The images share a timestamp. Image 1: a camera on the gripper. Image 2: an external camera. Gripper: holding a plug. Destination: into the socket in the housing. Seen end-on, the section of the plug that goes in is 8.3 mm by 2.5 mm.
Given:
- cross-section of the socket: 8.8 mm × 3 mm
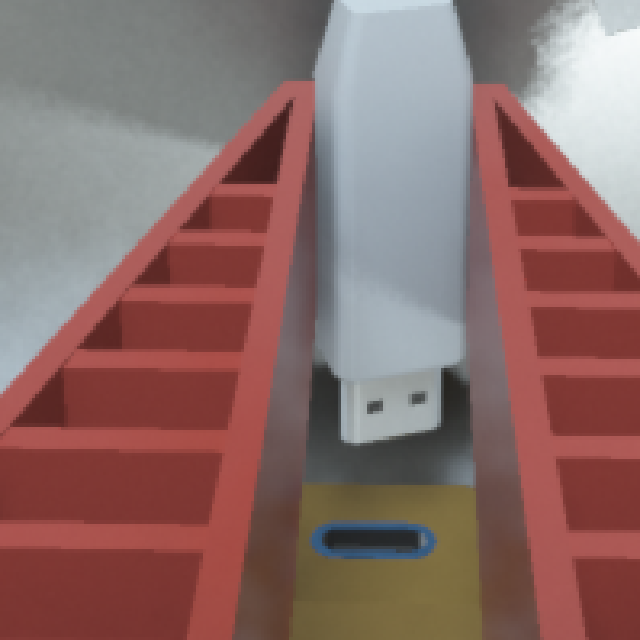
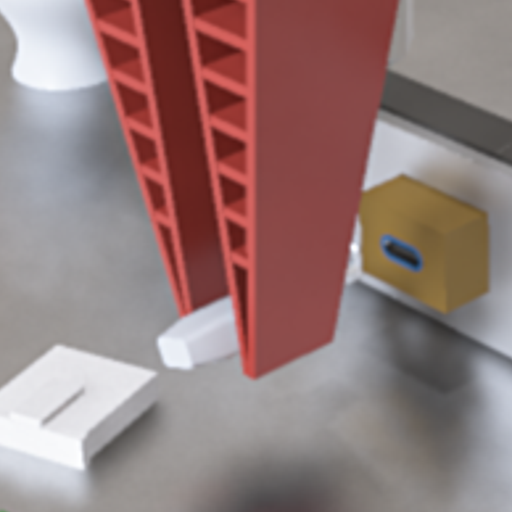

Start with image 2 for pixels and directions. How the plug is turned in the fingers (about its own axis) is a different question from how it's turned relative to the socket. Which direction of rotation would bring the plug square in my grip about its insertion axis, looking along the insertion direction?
Clockwise

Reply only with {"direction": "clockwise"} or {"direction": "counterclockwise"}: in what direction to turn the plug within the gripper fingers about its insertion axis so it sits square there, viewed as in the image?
{"direction": "clockwise"}

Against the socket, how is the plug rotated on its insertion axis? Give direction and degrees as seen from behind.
Anticlockwise 19.7°

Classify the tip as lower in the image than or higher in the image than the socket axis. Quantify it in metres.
higher, 0.0012 m

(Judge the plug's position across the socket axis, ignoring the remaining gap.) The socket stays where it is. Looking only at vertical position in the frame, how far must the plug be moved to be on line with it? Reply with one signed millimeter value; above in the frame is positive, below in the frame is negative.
-1.2 mm

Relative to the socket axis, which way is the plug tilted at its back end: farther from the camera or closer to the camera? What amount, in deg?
closer, 0.1 degrees

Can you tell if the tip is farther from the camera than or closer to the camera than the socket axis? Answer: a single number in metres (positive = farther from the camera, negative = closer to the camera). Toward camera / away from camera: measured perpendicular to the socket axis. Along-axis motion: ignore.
0.0007

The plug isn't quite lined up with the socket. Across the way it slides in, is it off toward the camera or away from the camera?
away

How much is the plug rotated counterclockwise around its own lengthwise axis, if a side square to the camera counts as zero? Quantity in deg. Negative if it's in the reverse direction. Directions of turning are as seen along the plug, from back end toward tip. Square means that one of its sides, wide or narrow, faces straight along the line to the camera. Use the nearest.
-16.7
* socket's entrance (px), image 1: [373, 540]
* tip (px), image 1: [390, 430]
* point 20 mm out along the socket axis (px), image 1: [375, 328]
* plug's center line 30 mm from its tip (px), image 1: [393, 82]
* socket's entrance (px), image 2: [401, 253]
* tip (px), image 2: [347, 270]
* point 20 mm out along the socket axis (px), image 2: [312, 295]
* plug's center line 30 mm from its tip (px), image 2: [207, 337]
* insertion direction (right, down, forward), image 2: [0.74, -0.37, 0.57]
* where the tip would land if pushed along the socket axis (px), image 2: [396, 247]
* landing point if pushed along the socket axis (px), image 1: [389, 544]

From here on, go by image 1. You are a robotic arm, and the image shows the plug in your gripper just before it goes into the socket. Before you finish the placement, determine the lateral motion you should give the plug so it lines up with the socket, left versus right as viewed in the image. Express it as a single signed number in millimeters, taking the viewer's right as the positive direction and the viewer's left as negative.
-1.3 mm

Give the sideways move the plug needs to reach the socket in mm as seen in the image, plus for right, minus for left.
-1.3 mm
